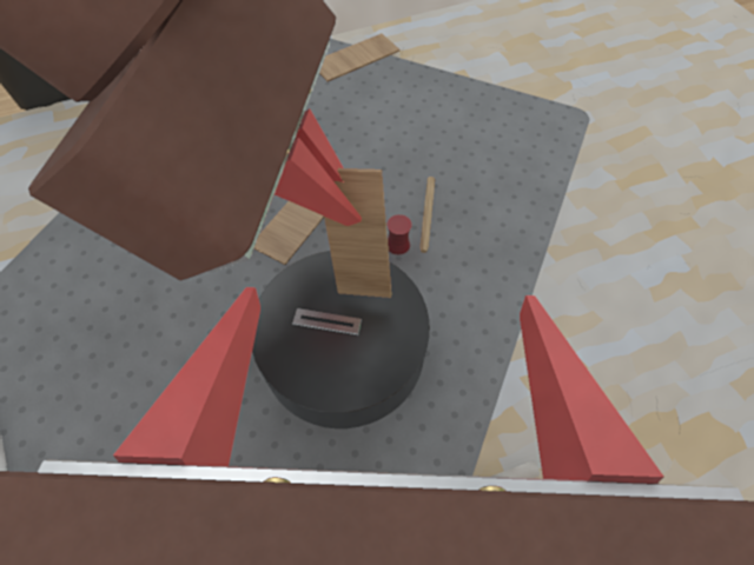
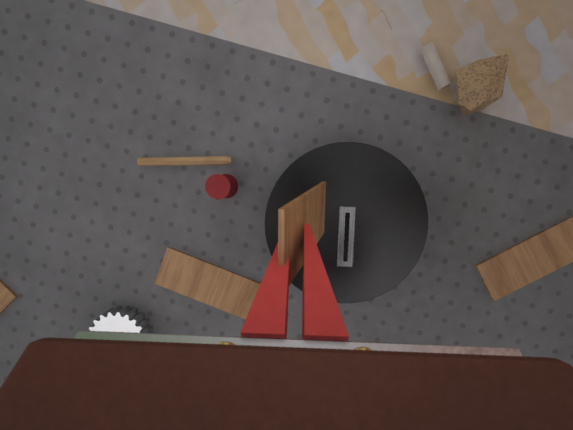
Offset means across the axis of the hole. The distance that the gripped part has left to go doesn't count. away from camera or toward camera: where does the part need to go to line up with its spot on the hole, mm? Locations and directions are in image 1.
toward camera, 9.0 mm
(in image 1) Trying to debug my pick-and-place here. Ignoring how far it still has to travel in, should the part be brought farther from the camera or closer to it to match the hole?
Closer
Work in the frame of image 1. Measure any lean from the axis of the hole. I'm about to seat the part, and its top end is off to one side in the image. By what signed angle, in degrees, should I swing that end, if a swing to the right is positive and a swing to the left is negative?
2.2°
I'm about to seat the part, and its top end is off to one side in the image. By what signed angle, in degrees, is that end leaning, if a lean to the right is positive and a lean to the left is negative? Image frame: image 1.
-2.2°
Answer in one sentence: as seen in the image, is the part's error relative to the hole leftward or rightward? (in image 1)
Its error is rightward.
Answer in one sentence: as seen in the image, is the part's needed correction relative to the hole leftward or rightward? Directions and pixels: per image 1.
Its needed correction is leftward.
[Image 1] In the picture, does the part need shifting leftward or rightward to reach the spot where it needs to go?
It needs shifting leftward.
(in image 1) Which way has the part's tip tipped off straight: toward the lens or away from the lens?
Toward the lens, by 16.1°.
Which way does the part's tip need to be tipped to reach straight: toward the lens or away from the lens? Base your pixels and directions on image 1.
Away from the lens, by 16.1°.
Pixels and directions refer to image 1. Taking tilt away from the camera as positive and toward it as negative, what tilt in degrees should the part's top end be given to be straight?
-16.1°
